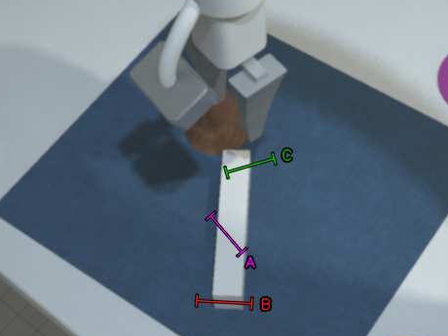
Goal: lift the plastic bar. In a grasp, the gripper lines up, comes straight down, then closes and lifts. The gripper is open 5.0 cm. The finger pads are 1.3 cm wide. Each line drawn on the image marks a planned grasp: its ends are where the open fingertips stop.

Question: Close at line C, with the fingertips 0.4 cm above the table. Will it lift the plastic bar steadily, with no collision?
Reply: No.
